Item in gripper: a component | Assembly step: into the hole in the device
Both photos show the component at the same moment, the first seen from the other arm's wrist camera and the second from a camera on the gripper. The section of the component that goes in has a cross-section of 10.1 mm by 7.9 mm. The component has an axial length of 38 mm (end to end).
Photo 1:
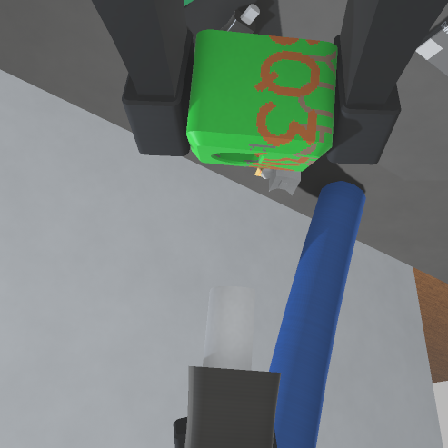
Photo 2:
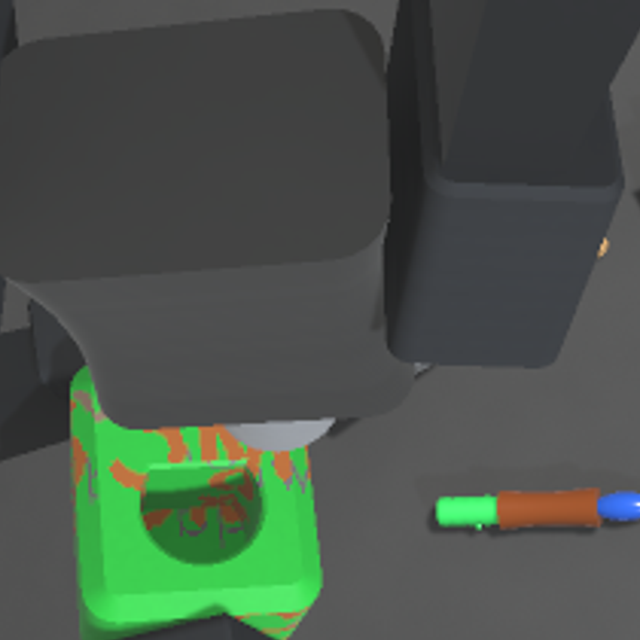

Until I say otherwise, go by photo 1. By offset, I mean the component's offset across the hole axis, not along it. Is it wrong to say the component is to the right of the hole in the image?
No

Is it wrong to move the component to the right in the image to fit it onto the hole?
Yes

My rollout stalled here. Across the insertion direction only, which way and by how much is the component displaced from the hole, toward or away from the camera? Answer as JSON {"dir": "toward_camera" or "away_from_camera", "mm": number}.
{"dir": "away_from_camera", "mm": 3.9}

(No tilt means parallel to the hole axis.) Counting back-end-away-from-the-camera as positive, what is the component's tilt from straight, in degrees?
-15 degrees

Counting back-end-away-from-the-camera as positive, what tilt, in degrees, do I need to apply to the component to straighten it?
15 degrees
